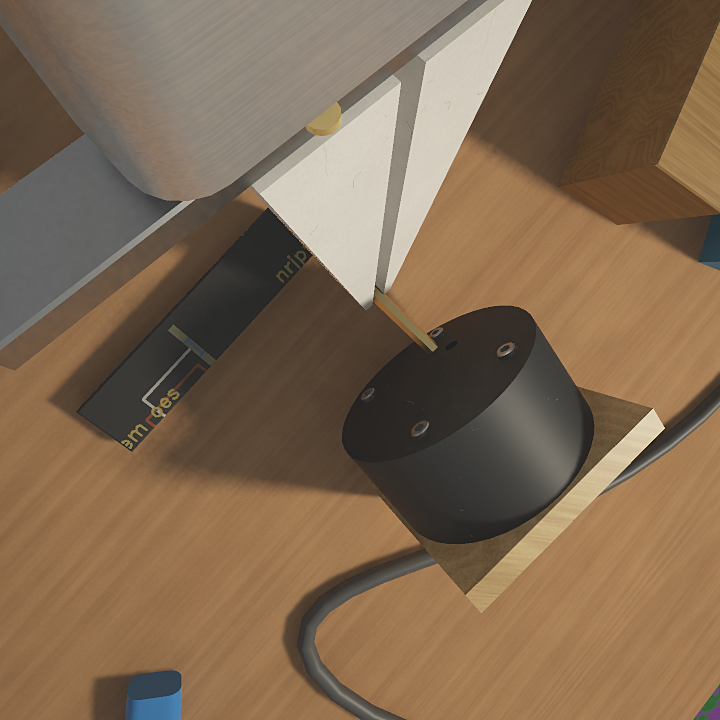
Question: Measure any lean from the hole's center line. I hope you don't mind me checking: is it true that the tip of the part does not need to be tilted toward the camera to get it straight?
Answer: Yes

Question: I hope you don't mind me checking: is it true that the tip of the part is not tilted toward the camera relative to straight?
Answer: No

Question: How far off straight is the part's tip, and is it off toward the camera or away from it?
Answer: 15°, toward the camera

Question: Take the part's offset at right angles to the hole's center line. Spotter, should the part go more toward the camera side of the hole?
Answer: No

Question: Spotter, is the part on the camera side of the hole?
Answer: Yes

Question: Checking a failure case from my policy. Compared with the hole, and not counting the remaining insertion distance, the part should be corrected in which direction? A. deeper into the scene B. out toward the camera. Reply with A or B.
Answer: A

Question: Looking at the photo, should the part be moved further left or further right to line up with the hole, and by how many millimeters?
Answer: Further right, 5 mm

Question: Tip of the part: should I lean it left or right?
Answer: Left.
